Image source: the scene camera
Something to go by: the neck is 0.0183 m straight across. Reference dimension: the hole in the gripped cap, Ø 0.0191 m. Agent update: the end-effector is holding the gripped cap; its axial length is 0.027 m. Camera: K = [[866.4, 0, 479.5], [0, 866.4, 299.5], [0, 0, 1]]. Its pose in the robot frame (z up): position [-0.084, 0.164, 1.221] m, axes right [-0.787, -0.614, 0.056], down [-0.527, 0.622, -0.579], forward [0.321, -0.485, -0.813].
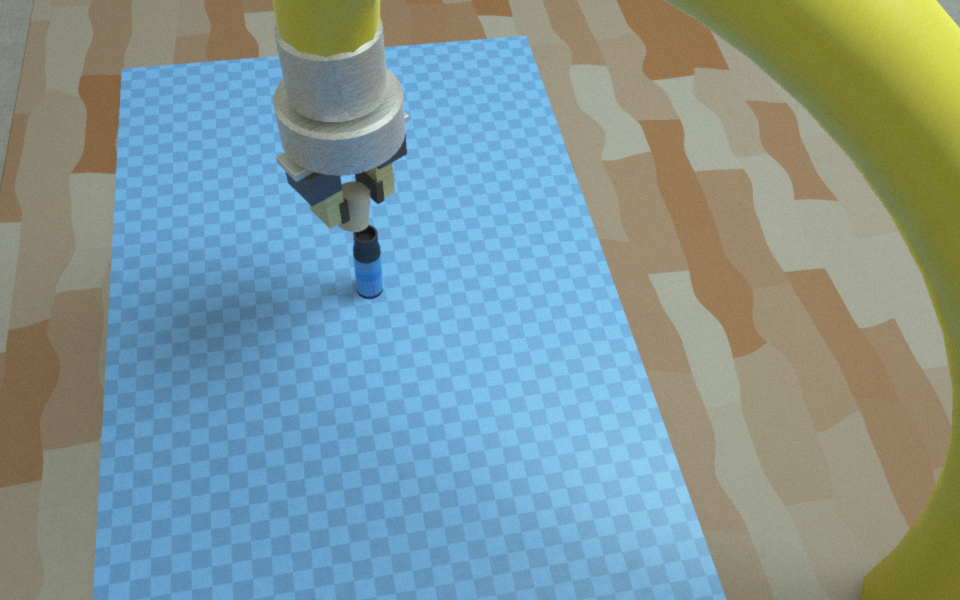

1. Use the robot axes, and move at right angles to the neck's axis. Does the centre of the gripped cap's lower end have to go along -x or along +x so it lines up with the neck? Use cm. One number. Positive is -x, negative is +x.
-0.7
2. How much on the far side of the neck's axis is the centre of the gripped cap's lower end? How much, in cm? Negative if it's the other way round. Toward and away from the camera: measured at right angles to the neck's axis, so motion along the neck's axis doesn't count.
-1.8
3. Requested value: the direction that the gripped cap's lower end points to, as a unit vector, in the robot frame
[-0.06, 0.21, -0.98]
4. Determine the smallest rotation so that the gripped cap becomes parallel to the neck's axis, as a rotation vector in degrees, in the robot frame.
[-12, -4, 0]
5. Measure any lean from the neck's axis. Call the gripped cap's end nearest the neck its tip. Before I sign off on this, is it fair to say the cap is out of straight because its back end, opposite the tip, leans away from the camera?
Yes
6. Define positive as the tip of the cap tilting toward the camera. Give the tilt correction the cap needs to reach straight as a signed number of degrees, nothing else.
-11
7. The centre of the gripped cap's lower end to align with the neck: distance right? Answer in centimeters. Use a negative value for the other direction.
0.8
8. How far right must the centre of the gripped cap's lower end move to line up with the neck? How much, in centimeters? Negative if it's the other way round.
0.8
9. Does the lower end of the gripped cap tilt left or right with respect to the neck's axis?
left
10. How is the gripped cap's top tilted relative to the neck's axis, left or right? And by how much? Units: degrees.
right, 6 degrees
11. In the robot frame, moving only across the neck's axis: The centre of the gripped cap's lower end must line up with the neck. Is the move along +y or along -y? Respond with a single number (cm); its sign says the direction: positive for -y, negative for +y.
1.8
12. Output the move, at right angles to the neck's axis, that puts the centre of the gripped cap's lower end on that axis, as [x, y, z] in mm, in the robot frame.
[6.9, -18.3, 0.0]
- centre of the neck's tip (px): (365,233)
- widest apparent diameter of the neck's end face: 24 px
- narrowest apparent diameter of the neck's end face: 19 px
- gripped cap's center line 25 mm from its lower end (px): (353,193)
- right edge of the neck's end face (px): (377,232)
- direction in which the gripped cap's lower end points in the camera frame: [-0.13, 0.73, 0.67]
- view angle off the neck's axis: 40 degrees
